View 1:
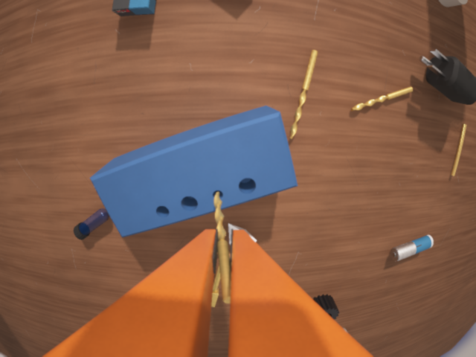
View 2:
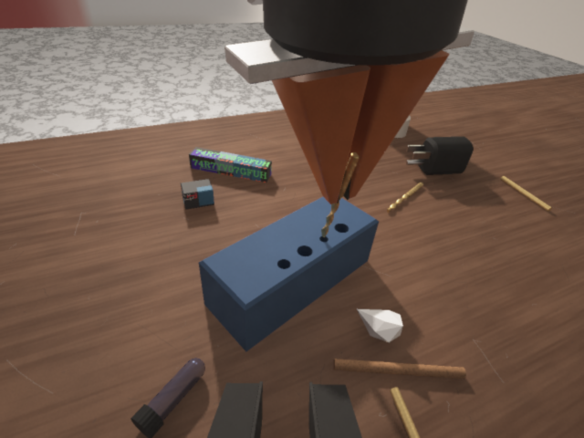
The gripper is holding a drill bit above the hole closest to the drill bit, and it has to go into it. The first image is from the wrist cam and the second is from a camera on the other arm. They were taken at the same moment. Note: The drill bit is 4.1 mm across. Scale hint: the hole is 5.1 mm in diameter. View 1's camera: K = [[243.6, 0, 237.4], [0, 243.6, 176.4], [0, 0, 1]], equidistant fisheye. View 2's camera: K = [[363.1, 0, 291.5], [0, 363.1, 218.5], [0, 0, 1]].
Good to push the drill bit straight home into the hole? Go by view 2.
Not yet. Swing the drill bit's back end 9° to the left and 7° further from the camera, pivoting on its leading end. Shift the drill bit 1 mm to the right and 1 mm nearer to the camera. Then slide it straight in.
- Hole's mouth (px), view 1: (217, 195)
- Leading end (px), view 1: (217, 195)
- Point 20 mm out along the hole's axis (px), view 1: (217, 215)
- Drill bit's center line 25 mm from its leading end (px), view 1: (220, 230)
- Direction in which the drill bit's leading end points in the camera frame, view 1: [-0.13, -0.53, 0.84]
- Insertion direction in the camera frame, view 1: [-0.07, -0.37, 0.93]
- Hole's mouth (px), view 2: (324, 239)
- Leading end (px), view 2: (323, 234)
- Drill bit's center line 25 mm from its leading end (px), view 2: (335, 204)
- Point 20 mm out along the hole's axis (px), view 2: (328, 211)
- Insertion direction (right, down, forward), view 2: [-0.07, 0.77, 0.63]
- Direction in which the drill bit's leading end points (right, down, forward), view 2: [-0.20, 0.66, 0.72]
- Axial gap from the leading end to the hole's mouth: 2 mm
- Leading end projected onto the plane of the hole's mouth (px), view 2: (322, 237)
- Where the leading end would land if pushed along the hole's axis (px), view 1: (217, 192)

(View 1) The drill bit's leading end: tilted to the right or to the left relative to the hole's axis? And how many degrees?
Left, 4°

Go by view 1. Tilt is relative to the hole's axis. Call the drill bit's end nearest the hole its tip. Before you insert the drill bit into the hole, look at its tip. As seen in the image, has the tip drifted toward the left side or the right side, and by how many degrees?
The left side, 4 degrees
